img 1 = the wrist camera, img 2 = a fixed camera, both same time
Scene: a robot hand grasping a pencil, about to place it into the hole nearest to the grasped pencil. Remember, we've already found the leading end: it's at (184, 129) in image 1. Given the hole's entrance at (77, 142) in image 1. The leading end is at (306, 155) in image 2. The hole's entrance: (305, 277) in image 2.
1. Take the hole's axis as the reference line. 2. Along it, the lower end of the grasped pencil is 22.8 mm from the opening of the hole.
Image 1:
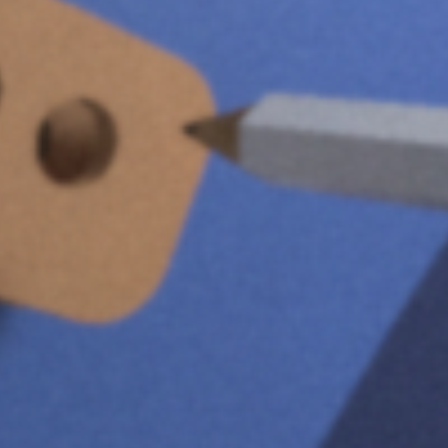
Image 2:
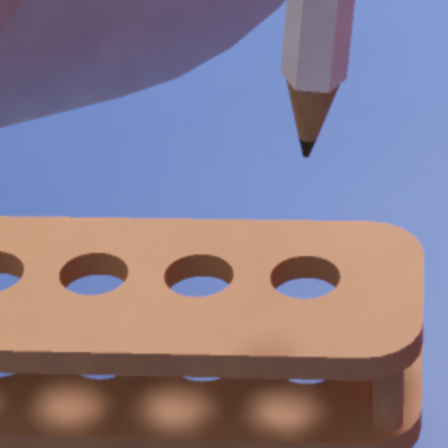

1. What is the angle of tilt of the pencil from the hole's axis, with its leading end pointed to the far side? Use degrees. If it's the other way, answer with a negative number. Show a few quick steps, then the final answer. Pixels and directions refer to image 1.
Leading end at (184, 129)
30 mm back along its center line: (363, 150)
If it were straight, that would be at (345, 133)
The difference has a component of 19.1 px to the far side
At about 7.26 px/mm, that's 19.1 / 7.26 = 2.6 mm
Its back end leans asin(2.6 / 30) = 5° that way, so its leading end points to the near side
Final answer: -5
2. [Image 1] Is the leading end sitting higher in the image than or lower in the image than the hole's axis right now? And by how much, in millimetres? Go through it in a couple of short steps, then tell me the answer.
Leading end at (184, 129), hole at (77, 142)
Gap along the axis ≈ 22.8 mm
Pushed straight in, it lands at (88, 126)
Its miss has a component of 16.5 px toward the top of the picture
Scale that way ≈ 7.69 px/mm
Offset = 16.5 / 7.69 = 2.1 mm
Final answer: 2.1 mm higher
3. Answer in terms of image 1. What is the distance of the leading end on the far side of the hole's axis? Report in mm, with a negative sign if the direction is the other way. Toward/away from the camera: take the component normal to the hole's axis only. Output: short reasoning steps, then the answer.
Image 1: leading end at (184, 129), hole at (77, 142)
Image 2: leading end at (306, 155), hole at (305, 277)
Let g be the gap along the axis, d the offset away from image 1's camera, and s the offset downward in image 1
s ≈ -2.1 mm
In image 1 it looks 12.0 mm out along the axis: 0.48 g + 0.88 d + 0.01 s = 12.0
In image 2 it looks 19.5 mm out along the axis: 0.79 g + 0.15 d - 0.59 s = 19.5
Solving: g = 22.9 mm, d = 1.2 mm
Final answer: +1.2
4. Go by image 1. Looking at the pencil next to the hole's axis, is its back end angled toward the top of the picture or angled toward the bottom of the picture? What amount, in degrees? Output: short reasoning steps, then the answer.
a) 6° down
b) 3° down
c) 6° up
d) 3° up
Leading end at (184, 129)
30 mm back along its center line: (363, 150)
If it were straight, that would be at (345, 133)
The difference has a component of 16.0 px toward the bottom of the picture
At about 9.68 px/mm, that's 16.0 / 9.68 = 1.7 mm
Its back end leans asin(1.7 / 30) = 3° that way, so its leading end points toward the top of the picture
Final answer: b
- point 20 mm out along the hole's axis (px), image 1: (160, 146)
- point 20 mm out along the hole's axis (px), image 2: (302, 178)
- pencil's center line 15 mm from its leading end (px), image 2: (313, 78)
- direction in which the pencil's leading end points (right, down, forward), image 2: [-0.05, 0.77, 0.63]
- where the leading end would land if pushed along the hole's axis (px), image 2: (309, 268)
